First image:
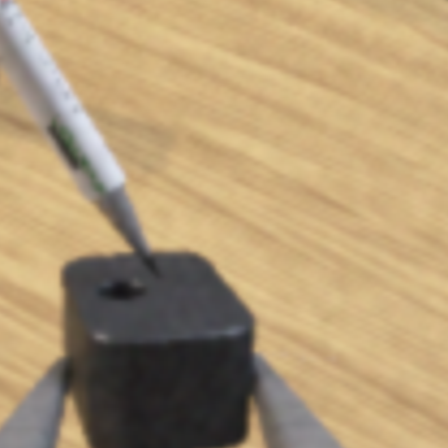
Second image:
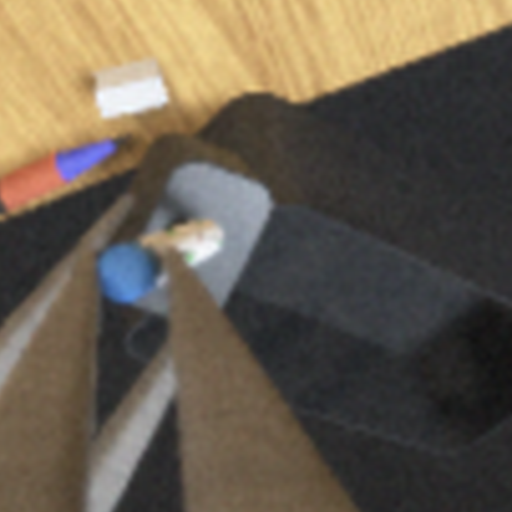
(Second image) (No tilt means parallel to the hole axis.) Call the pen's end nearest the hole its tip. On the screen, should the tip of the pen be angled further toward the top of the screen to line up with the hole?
Yes
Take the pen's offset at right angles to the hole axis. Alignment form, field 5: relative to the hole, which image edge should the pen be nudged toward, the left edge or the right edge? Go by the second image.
Left edge
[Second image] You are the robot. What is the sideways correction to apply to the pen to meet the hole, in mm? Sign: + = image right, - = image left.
-9 mm
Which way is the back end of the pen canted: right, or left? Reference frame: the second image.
It's canted left.
